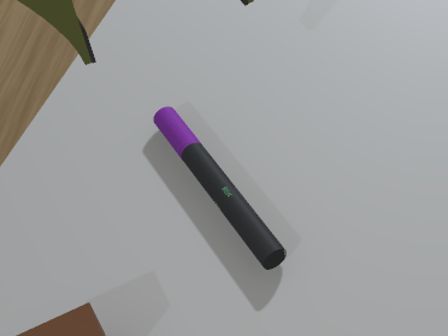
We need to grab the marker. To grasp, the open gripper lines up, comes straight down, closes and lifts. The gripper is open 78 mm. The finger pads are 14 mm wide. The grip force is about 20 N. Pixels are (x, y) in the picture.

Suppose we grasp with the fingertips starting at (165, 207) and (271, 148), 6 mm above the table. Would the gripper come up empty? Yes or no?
No
